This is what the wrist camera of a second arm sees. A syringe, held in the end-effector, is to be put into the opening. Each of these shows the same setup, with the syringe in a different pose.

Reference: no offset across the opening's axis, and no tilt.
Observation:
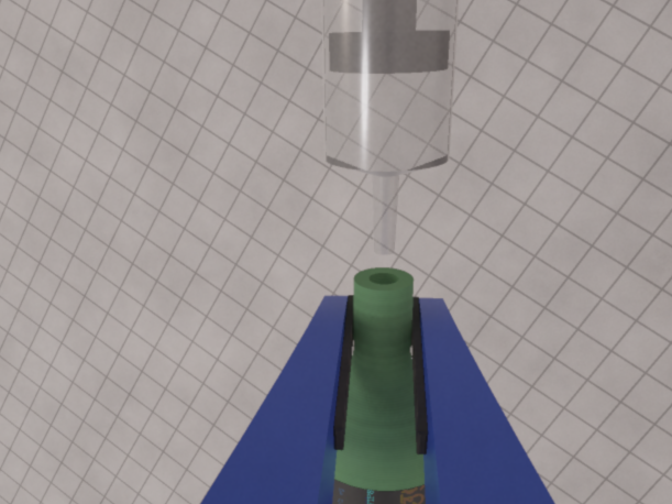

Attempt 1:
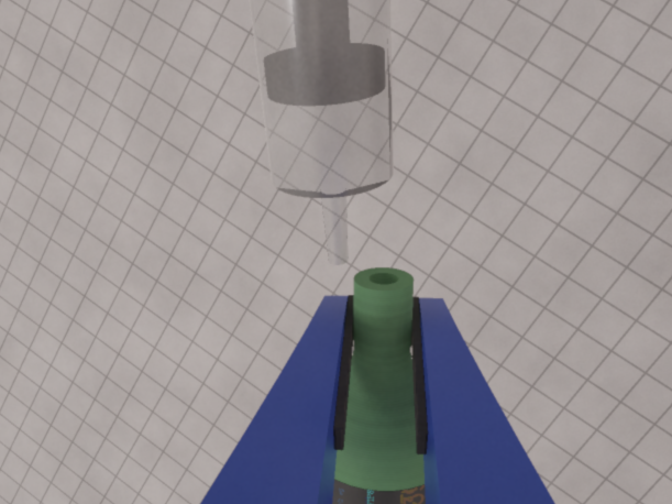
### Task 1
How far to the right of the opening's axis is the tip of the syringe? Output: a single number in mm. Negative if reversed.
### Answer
-9.0

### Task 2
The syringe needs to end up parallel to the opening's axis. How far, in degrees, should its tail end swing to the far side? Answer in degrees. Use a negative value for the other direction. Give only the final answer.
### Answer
8

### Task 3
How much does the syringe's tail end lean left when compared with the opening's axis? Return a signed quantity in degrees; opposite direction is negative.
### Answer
3

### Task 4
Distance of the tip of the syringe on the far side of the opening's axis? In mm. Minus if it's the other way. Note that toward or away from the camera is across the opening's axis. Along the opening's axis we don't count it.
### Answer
2.4

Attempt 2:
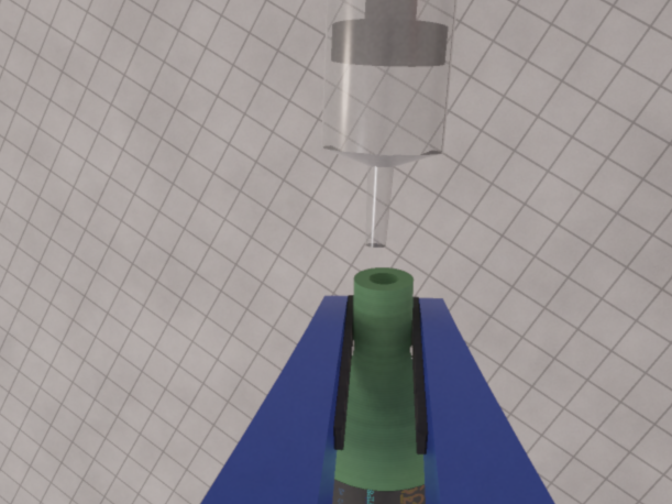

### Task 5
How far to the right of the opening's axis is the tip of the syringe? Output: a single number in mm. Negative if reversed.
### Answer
-1.7

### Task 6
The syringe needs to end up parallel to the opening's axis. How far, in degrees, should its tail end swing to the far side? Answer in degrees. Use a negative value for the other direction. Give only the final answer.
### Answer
-7

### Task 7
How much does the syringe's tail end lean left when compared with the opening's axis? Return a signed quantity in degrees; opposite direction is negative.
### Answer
-3

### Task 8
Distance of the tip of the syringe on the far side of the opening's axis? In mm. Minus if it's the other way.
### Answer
0.3

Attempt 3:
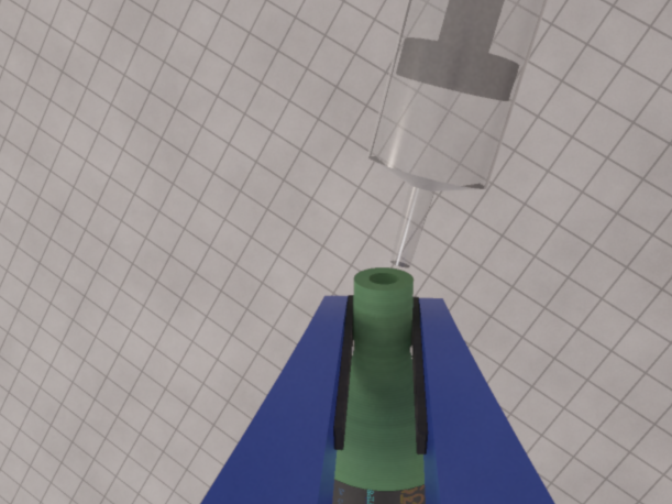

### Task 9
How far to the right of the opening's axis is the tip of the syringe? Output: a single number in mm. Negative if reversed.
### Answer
3.1

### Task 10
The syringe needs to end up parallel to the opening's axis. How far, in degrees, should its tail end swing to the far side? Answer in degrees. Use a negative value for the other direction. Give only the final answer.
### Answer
-7

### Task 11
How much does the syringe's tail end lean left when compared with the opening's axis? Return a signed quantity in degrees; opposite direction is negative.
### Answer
-14

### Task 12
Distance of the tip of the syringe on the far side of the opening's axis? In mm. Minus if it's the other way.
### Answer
-0.8

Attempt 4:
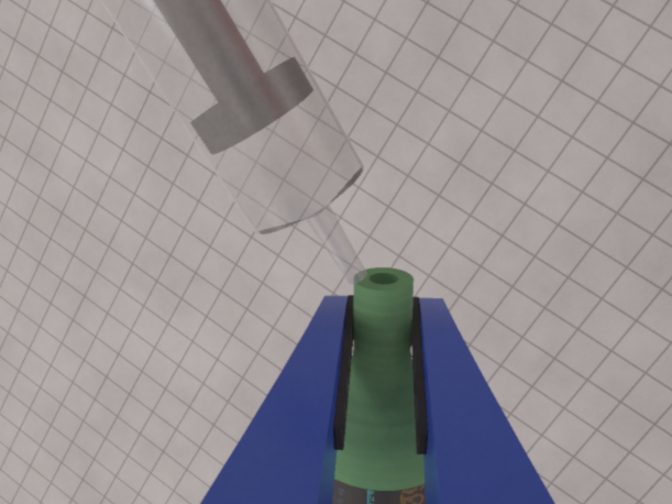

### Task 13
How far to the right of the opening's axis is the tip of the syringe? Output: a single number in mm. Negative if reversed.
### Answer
-4.9

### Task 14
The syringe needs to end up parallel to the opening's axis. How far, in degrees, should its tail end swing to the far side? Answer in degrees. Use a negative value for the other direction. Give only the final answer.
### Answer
4

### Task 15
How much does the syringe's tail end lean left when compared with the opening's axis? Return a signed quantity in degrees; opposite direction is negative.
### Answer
29

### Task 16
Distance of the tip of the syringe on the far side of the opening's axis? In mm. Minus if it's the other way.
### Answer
-5.5

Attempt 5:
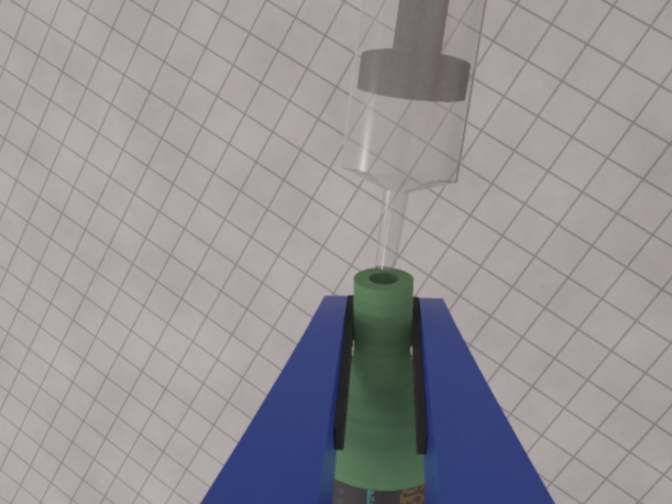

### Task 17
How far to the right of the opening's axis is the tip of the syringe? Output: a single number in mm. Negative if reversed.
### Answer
0.3

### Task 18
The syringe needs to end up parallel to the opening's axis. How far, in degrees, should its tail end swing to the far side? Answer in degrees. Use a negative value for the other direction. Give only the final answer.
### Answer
-12

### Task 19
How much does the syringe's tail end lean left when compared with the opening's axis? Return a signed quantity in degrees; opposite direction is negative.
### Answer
-7

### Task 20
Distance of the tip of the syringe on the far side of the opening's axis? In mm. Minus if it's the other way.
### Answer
1.4
